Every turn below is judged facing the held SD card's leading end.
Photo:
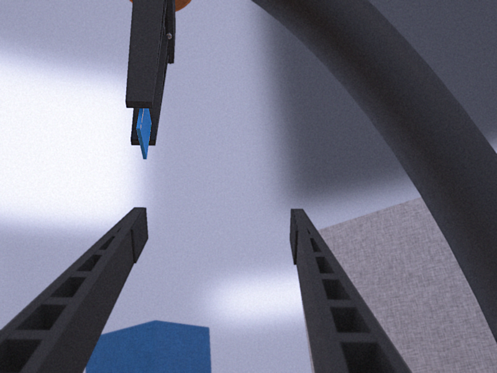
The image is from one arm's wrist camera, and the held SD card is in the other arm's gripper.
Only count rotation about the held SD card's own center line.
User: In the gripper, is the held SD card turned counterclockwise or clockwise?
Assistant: counterclockwise

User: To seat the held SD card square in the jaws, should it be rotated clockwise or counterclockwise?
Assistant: clockwise
